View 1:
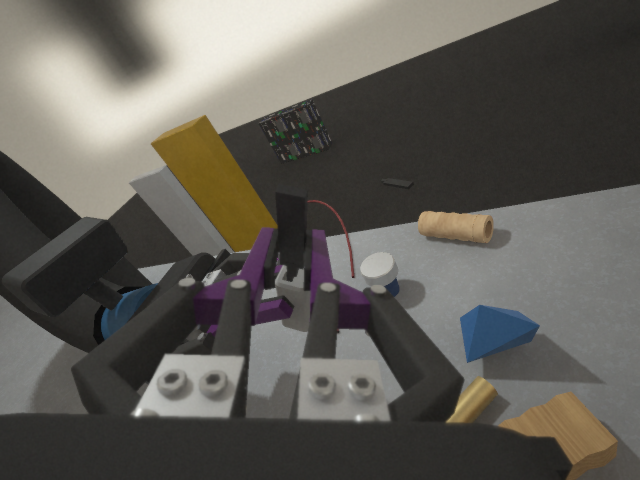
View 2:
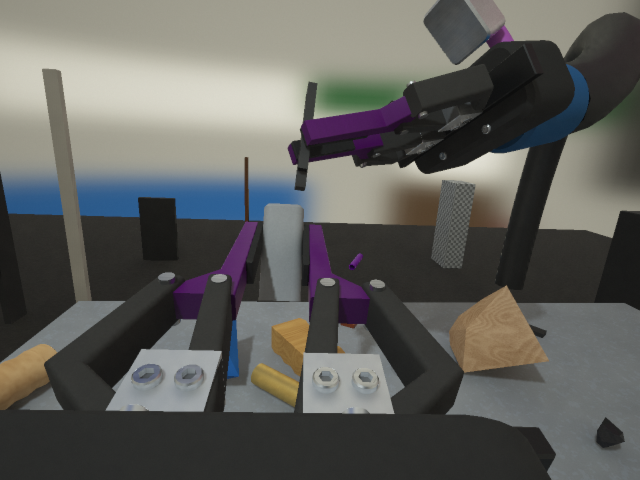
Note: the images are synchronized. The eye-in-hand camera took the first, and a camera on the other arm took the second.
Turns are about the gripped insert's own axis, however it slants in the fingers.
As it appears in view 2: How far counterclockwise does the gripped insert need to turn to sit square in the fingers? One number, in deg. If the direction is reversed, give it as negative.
-12.0
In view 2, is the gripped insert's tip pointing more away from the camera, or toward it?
Toward
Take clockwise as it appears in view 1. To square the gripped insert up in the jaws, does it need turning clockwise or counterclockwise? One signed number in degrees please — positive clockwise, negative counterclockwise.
-12.0
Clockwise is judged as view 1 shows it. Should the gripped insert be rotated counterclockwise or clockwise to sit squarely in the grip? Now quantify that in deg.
12.0° counterclockwise
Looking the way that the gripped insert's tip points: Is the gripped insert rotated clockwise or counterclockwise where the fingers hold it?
Clockwise
